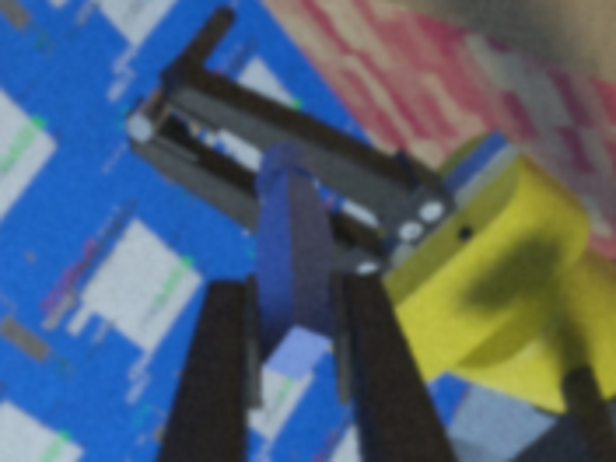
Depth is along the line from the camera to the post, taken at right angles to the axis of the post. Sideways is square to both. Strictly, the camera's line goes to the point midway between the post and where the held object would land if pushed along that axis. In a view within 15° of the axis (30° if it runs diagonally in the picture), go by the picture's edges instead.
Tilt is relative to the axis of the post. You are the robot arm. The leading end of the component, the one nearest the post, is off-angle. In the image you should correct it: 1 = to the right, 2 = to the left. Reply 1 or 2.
1
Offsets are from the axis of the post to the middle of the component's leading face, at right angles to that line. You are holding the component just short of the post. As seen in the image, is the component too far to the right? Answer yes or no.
Yes
